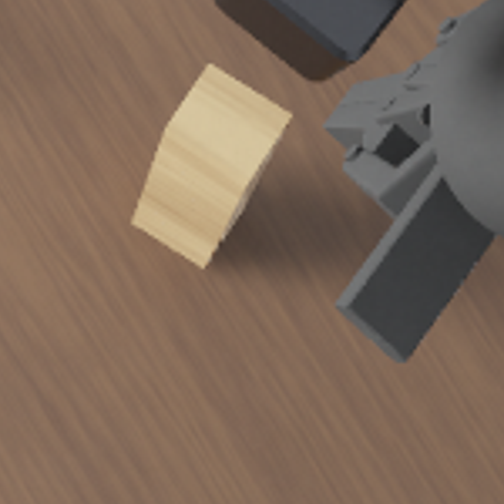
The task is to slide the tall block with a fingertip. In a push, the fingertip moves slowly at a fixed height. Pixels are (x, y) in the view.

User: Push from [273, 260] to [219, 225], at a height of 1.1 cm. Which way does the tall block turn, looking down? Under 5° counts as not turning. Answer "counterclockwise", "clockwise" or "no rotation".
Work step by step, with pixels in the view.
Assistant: In the view, it goes mostly left.
The center of mass is at [206, 172]. Projected to the push's height, it's at [191, 207].
The push's line passes through the center of mass.
Pushing left, through the center of mass, slides it with almost no turn.
Answer: no rotation
